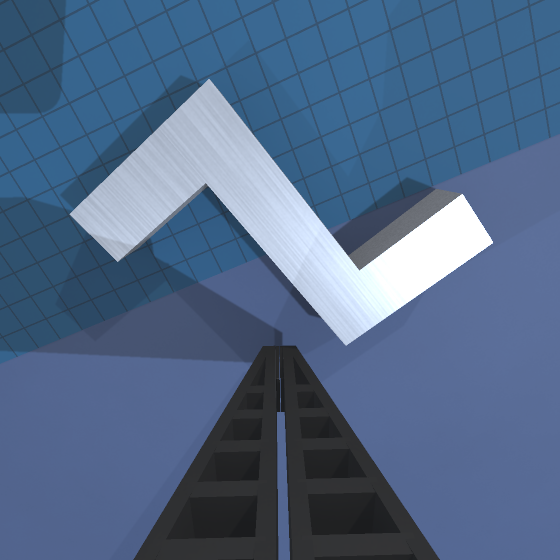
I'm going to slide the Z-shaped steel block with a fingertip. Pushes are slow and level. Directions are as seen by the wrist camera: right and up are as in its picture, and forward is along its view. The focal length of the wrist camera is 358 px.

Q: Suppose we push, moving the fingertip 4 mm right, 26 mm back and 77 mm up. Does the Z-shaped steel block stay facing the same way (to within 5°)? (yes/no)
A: no

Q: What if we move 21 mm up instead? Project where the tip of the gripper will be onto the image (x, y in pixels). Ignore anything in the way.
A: (279, 303)
